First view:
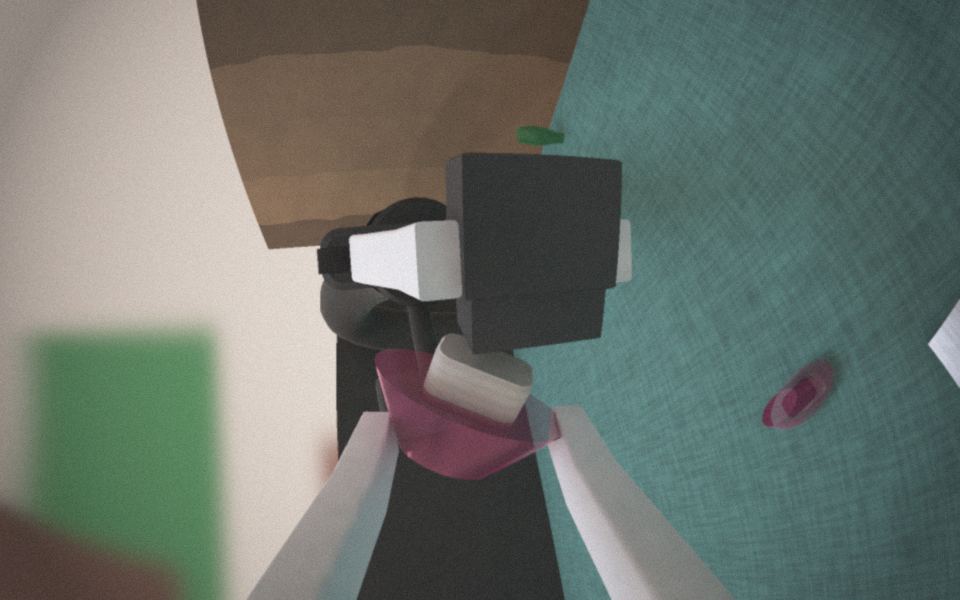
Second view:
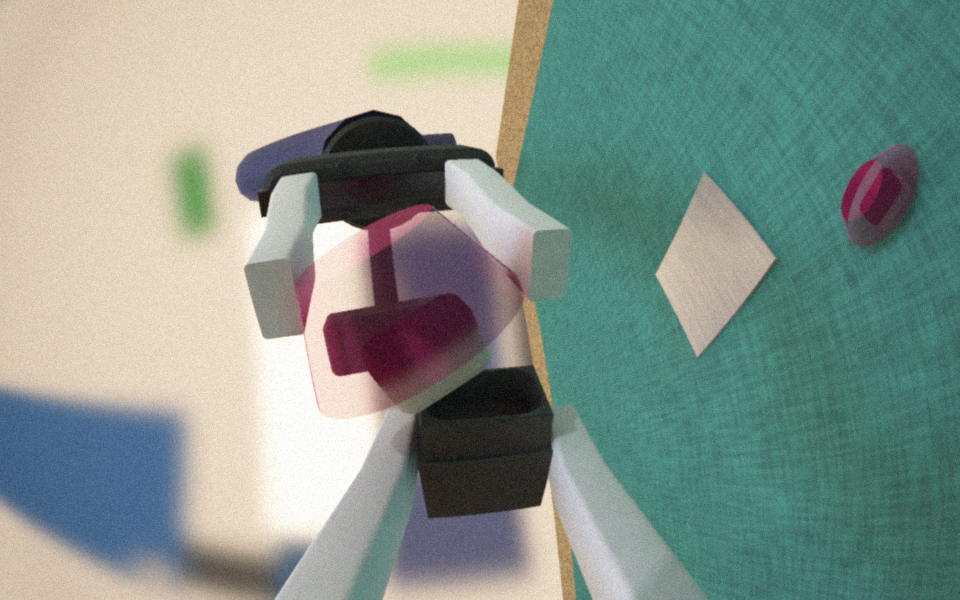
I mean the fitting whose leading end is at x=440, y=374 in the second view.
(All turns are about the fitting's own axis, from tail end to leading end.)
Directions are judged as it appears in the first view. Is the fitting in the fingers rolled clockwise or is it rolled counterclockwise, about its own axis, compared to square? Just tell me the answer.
clockwise
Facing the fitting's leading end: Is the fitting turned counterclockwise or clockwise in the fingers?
clockwise
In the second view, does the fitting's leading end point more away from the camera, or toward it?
away
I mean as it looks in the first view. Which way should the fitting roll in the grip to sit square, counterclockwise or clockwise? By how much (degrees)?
counterclockwise, 11.9 degrees
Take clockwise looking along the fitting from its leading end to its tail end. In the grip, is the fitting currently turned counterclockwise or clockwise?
clockwise
